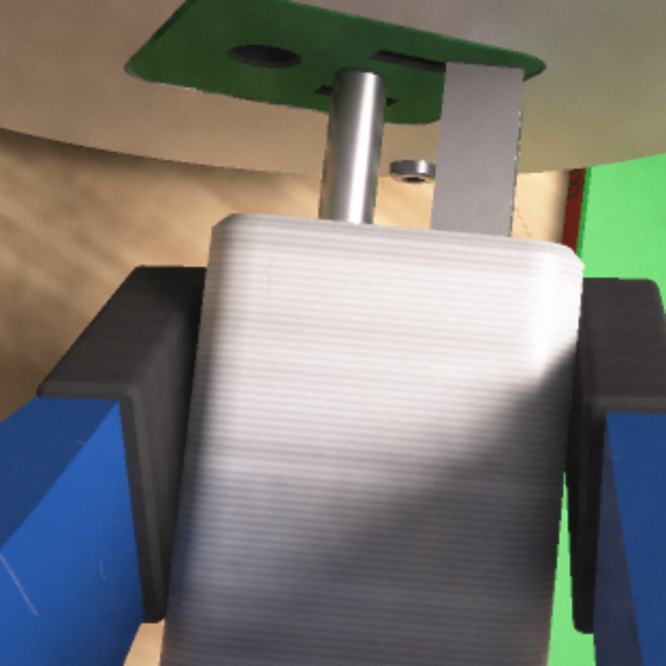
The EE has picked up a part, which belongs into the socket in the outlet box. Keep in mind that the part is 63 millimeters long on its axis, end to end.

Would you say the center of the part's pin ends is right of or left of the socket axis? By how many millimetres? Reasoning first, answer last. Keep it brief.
Leading end at (429, 80), socket at (330, 69)
Gap along the axis ≈ 0.6 mm
Pushed straight in, it lands at (429, 73)
Its miss has a component of 98.9 px right
Scale that way ≈ 11.64 px/mm
Offset = 98.9 / 11.64 = 8.5 mm
Final answer: Right, 8.5 mm

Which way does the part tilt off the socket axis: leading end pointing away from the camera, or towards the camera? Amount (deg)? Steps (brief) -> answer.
If it were straight, the part would be seen about 73° from end-on
It's seen about 74° from end-on
Its back end leans 74 - 73 = 1° away from the camera, so its leading end points towards the camera
Final answer: Towards, 1°

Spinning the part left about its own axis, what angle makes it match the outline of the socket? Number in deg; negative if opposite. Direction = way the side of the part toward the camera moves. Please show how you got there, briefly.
Across its leading end, its midline runs from (334, 71) to (523, 89)
Matched to the socket, that would run from (341, 58) to (510, 100)
So it's rolled about 31° left
Final answer: -31

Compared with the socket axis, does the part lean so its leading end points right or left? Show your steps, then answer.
Leading end at (429, 80)
30 mm back along its center line: (393, 426)
If it were straight, that would be at (414, 427)
The difference has a component of 21.1 px left
At about 11.95 px/mm, that's 21.1 / 11.95 = 1.8 mm
Its back end leans asin(1.8 / 30) = 3° that way, so its leading end points right
Final answer: Right

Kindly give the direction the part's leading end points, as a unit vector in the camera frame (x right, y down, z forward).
[0.09, -0.99, 0.10]
